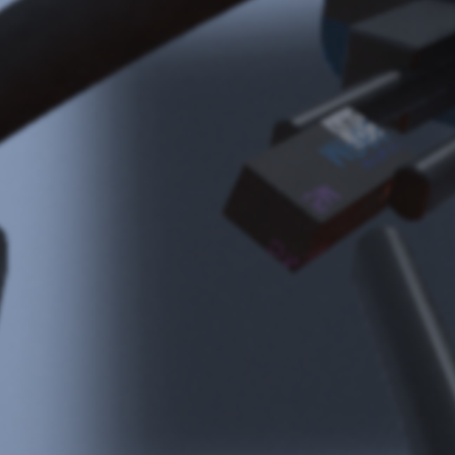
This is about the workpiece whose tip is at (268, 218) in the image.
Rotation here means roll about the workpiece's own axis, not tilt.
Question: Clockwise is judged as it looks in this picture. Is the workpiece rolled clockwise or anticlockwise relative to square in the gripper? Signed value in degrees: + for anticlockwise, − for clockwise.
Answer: -18
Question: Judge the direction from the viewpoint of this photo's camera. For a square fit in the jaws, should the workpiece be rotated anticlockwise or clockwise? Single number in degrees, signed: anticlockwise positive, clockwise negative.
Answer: 18
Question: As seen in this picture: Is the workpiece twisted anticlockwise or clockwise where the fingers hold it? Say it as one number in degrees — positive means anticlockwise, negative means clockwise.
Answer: -18
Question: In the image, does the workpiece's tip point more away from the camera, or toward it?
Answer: Toward
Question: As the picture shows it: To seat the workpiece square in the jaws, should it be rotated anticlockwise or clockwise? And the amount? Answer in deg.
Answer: Anticlockwise, 18°
